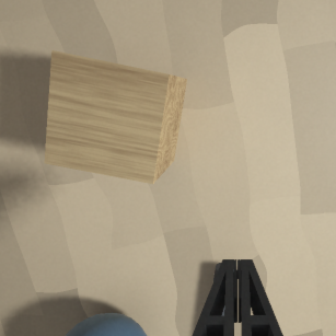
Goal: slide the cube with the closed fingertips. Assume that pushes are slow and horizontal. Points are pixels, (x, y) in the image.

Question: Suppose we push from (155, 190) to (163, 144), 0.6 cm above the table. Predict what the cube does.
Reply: It slides, and turns counterclockwise by about 20° (seen from above).
